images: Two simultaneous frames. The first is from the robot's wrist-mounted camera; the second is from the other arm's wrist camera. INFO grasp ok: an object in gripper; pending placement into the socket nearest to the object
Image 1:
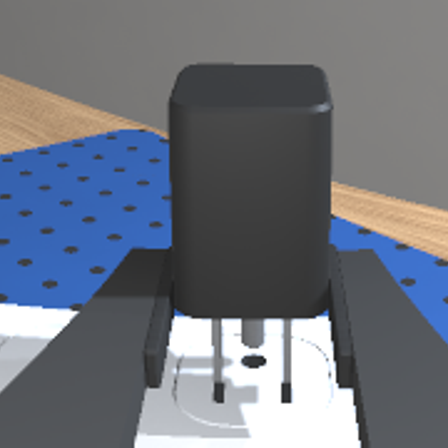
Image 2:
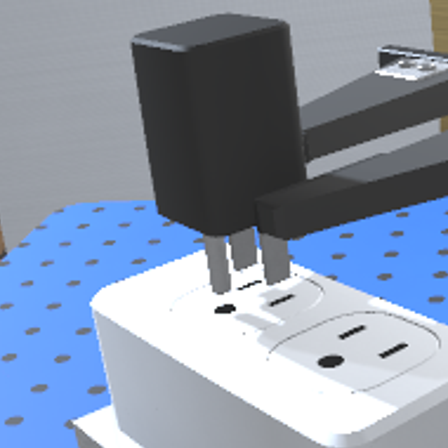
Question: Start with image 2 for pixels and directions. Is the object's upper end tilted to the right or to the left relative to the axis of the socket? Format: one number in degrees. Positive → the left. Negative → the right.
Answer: 0.0
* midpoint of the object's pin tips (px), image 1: (252, 359)
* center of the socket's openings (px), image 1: (253, 377)
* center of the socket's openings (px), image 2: (246, 300)
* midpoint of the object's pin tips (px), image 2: (243, 282)
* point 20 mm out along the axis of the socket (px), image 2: (234, 217)
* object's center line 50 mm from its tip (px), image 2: (212, 64)
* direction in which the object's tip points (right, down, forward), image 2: [0.09, 0.95, 0.30]
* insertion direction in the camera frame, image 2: [0.09, 0.95, 0.30]
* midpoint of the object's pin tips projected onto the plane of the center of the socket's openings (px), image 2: (246, 300)
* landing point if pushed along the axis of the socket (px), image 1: (253, 377)
